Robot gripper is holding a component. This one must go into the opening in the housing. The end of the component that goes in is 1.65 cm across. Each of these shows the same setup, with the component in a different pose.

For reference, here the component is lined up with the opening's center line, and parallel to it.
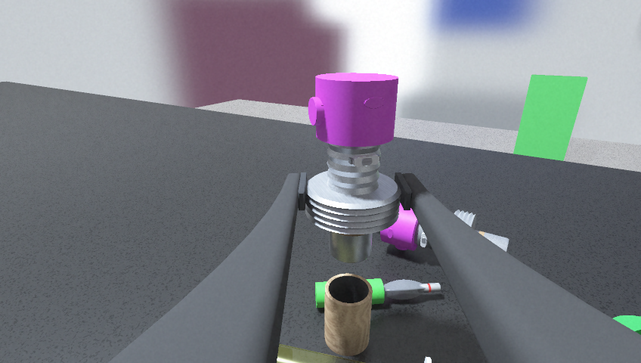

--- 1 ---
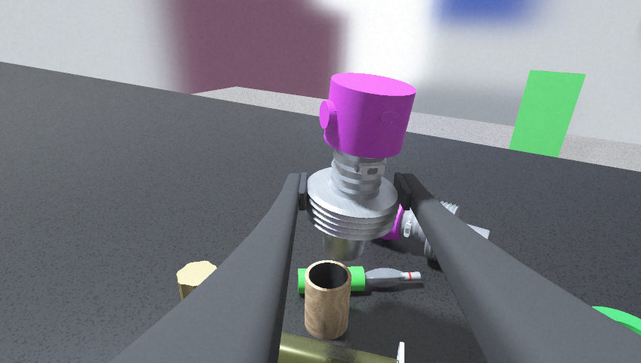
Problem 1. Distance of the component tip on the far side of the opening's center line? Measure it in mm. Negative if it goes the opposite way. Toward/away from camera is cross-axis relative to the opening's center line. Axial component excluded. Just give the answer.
-0.6

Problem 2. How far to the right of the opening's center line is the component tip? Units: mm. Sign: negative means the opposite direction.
5.2
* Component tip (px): [342, 247]
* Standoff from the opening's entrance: 14.8 mm

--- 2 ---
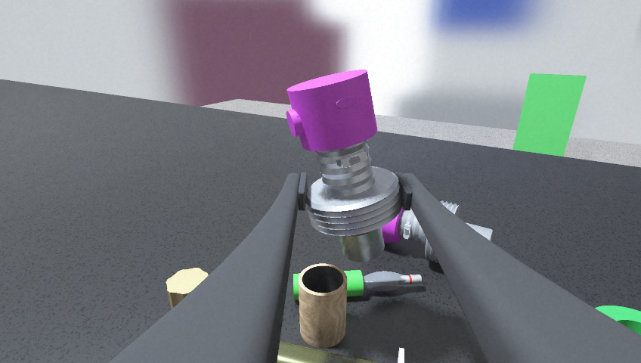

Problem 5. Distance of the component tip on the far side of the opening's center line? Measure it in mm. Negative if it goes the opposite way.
3.0

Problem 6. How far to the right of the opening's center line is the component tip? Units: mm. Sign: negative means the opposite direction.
16.0
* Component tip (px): [363, 249]
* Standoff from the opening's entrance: 12.7 mm

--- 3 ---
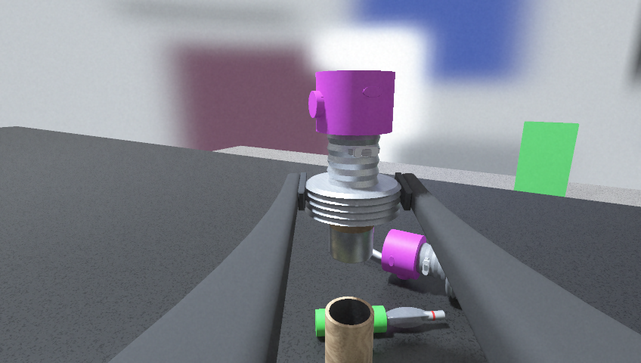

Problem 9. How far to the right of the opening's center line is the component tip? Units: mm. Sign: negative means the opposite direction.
-0.1
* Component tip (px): [350, 253]
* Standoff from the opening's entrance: 25.6 mm

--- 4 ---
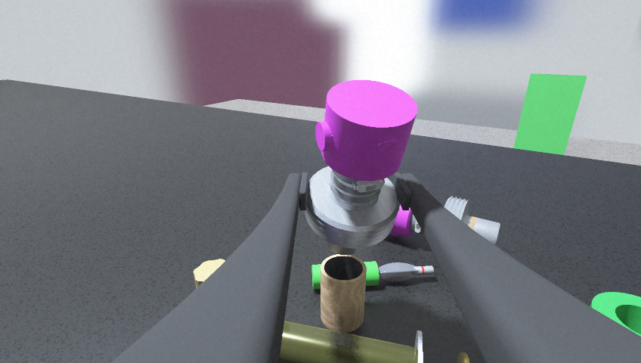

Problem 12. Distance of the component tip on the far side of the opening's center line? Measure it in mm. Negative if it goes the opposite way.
2.4

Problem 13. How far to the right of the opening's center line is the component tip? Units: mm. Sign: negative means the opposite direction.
-0.2
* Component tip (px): [343, 239]
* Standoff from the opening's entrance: 12.5 mm
